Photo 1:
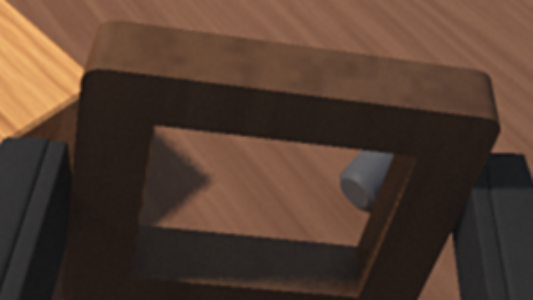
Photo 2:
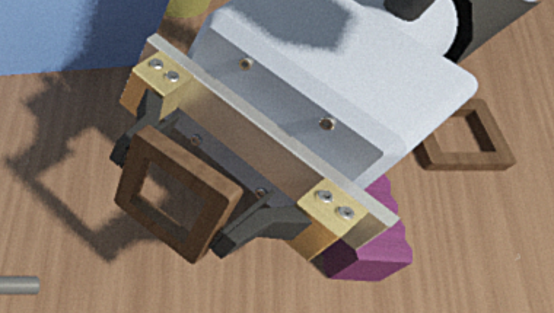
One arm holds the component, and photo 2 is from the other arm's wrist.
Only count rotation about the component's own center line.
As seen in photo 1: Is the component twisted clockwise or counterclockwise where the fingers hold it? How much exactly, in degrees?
clockwise, 8°
